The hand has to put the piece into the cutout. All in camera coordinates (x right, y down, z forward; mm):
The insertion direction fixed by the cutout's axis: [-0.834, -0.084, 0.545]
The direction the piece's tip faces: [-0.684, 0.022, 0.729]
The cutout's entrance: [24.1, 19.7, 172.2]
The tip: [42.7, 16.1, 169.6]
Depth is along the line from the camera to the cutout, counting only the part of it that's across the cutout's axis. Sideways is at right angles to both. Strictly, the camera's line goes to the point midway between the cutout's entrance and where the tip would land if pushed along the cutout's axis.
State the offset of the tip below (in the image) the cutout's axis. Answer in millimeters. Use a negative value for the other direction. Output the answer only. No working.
-6.1

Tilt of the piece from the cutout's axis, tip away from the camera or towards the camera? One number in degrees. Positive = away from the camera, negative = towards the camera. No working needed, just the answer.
14.4

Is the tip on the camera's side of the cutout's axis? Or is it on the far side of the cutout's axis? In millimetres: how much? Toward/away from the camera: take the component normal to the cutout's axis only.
Far side, 7.2 mm

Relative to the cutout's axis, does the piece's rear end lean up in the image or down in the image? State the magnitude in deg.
Up, 4.0°
